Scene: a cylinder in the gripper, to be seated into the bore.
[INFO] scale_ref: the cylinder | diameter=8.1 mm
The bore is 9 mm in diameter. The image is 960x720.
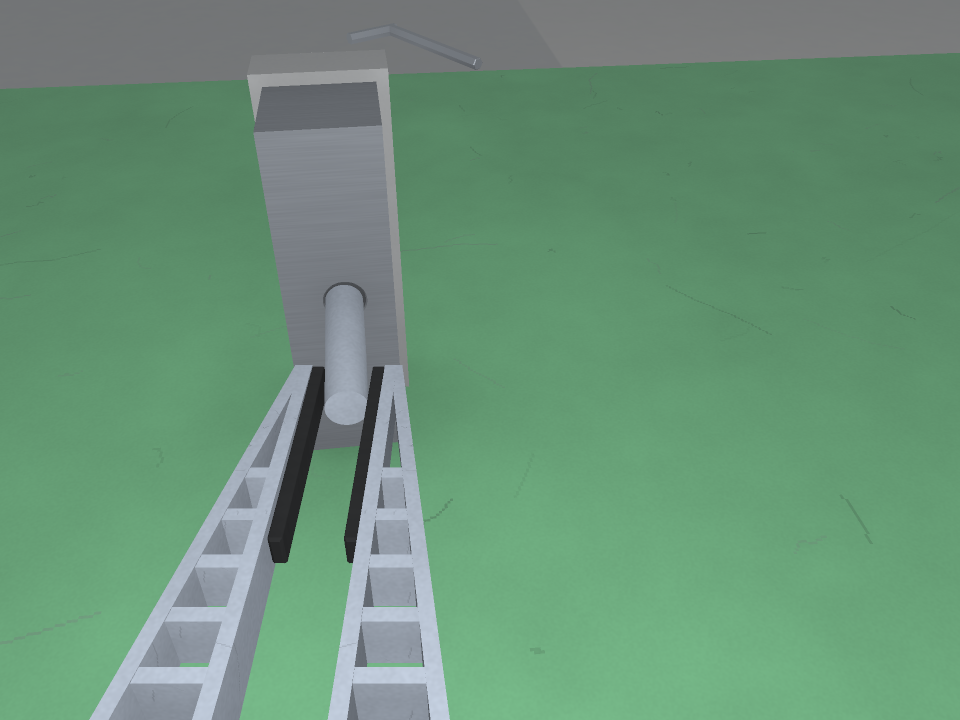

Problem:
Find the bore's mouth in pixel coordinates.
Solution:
(345, 300)
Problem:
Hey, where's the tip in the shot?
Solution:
(344, 300)
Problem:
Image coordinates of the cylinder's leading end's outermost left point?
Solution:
(325, 300)
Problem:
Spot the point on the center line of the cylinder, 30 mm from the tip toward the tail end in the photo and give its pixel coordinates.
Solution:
(346, 388)
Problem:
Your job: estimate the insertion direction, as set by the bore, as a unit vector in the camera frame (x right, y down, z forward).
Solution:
[-0.14, -0.60, 0.79]
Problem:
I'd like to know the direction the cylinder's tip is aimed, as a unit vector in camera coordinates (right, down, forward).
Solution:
[-0.14, -0.60, 0.78]
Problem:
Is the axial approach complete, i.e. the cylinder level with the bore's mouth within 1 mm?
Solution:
yes
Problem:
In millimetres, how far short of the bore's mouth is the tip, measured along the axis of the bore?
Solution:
0 mm
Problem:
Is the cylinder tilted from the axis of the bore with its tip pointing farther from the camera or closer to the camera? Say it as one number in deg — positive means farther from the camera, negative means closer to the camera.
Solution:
0
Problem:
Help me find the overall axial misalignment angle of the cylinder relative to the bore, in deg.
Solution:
0°
